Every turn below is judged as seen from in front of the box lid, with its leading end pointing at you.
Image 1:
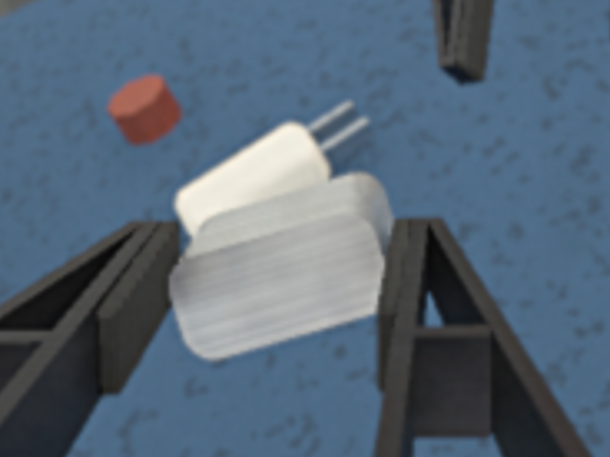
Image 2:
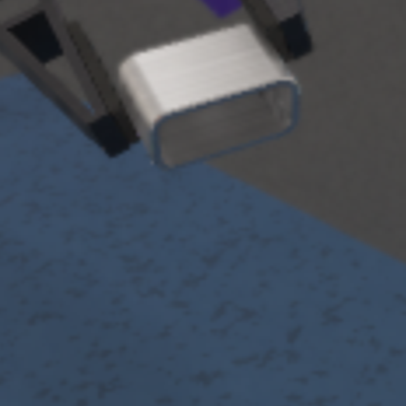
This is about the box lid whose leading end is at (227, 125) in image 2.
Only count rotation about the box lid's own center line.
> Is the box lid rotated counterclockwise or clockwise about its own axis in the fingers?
Clockwise

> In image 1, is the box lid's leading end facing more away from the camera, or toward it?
Away
